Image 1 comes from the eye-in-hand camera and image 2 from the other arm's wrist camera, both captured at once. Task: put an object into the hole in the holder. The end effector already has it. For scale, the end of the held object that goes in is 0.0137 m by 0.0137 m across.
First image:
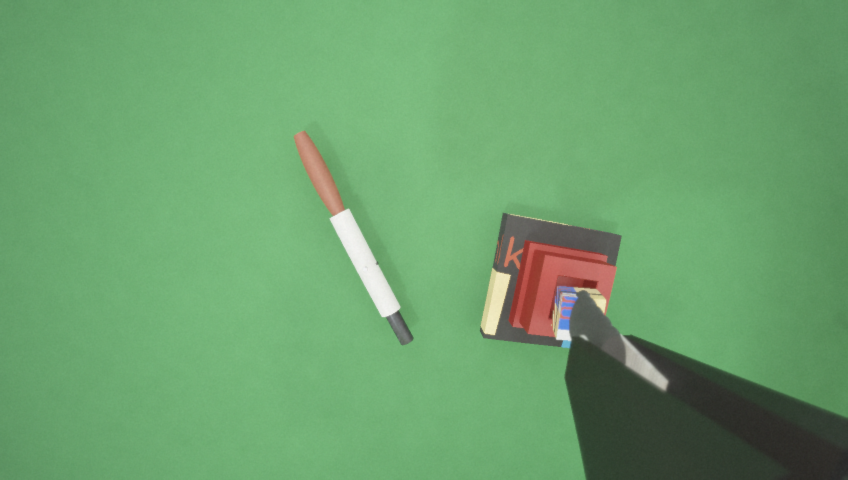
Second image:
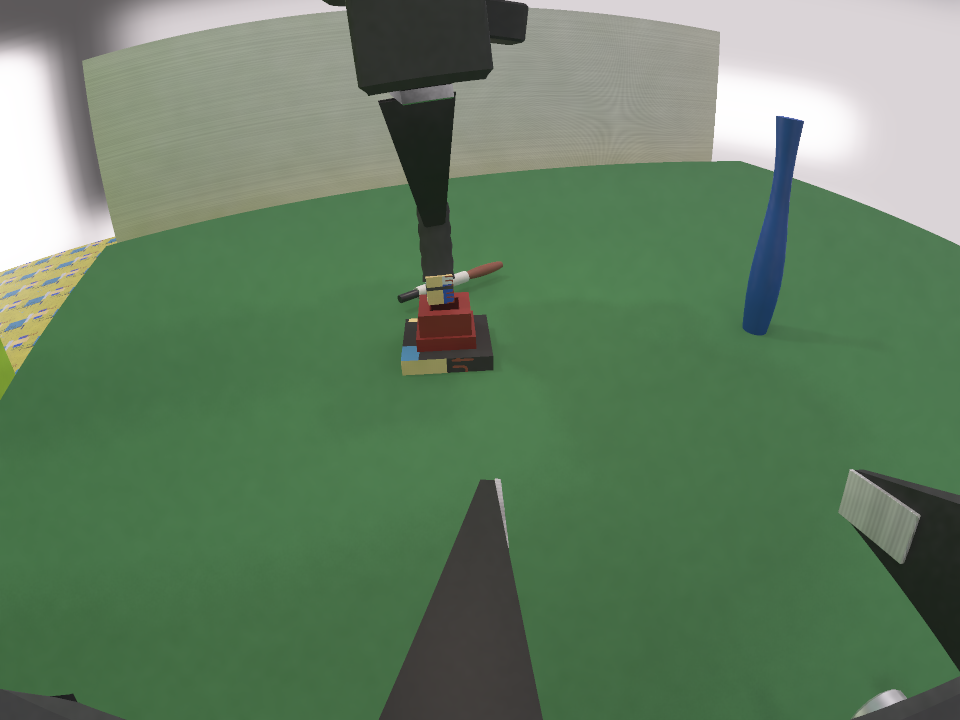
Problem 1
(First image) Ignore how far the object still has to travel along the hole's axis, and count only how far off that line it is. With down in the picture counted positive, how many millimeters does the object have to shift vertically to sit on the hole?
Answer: -1.9 mm
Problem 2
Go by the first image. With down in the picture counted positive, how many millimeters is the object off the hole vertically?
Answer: 1.9 mm
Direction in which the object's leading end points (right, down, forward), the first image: [0.17, -0.12, 0.98]
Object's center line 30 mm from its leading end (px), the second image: (435, 245)
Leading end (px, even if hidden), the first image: (573, 306)
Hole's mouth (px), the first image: (573, 300)
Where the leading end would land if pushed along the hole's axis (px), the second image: (440, 303)
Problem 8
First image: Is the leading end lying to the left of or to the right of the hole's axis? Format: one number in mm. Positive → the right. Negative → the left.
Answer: -0.4
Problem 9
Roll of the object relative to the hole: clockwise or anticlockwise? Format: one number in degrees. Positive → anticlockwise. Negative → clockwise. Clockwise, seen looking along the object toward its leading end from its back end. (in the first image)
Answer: 6
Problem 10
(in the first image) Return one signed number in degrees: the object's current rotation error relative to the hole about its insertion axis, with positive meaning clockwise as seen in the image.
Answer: -6
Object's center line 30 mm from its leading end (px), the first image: (591, 336)
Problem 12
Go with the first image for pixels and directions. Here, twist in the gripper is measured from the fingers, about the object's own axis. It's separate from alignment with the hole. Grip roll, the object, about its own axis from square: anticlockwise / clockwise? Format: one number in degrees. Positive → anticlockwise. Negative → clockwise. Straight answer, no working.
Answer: -2
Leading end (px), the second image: (440, 301)
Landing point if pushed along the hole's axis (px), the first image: (572, 305)
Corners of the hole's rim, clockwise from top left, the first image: (558, 275), (597, 281), (587, 323), (548, 318)
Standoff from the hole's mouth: 1.5 mm
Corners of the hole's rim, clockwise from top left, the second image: (430, 298), (457, 297), (458, 309), (430, 310)
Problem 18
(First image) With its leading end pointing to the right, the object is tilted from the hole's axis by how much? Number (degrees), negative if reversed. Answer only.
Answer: 12
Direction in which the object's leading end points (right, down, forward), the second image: [0.06, 0.94, 0.34]
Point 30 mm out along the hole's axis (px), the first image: (611, 328)
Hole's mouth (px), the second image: (444, 303)
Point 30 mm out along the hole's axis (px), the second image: (441, 250)
